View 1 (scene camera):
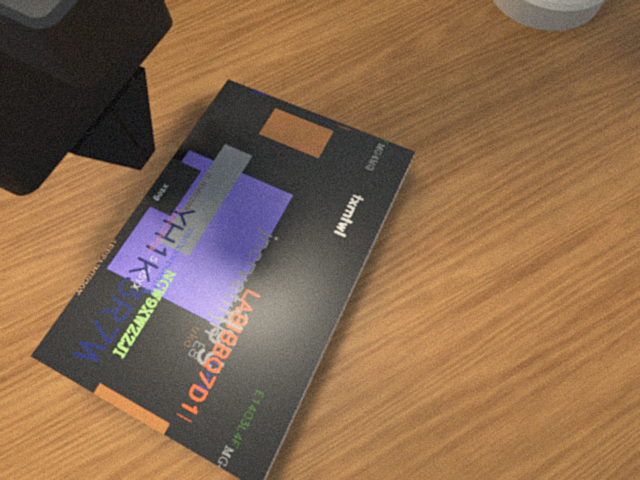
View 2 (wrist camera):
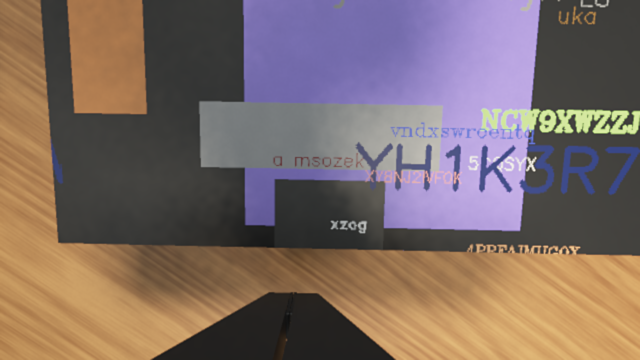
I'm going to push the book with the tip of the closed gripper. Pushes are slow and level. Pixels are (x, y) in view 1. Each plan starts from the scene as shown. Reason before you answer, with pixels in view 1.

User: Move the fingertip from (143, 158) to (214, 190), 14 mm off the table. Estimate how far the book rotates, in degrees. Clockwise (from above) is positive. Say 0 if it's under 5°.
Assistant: Center of mass: (244, 250)
Looking along the push, its line passes 26 mm left of the center of mass.
Pushing on the left turns it clockwise.
Answer: 6

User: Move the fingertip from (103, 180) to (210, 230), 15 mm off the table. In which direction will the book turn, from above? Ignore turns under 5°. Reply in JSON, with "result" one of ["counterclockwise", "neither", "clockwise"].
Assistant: Center of mass: (244, 250)
Looking along the push, its line passes 2 mm left of the center of mass.
That leaves almost no lever to turn it.
Answer: {"result": "neither"}

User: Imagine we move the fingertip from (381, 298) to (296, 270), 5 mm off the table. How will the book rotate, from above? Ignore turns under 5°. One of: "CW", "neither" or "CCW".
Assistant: Center of mass: (244, 250)
The line of the push goes through the center of mass.
That leaves almost no lever to turn it.
Answer: neither

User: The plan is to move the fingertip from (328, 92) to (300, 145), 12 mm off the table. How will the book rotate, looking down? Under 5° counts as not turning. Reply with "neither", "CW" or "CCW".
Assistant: Center of mass: (244, 250)
The line of the push goes through the center of mass.
That leaves almost no lever to turn it.
Answer: neither

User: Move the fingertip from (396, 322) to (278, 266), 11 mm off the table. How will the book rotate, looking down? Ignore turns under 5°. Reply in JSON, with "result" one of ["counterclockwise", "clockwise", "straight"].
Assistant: Center of mass: (244, 250)
The line of the push goes through the center of mass.
That leaves almost no lever to turn it.
Answer: {"result": "straight"}

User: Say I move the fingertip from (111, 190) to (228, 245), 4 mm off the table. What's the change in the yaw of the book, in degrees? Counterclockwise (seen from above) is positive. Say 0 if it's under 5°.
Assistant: Center of mass: (244, 250)
The line of the push goes through the center of mass.
That leaves almost no lever to turn it.
Answer: 0
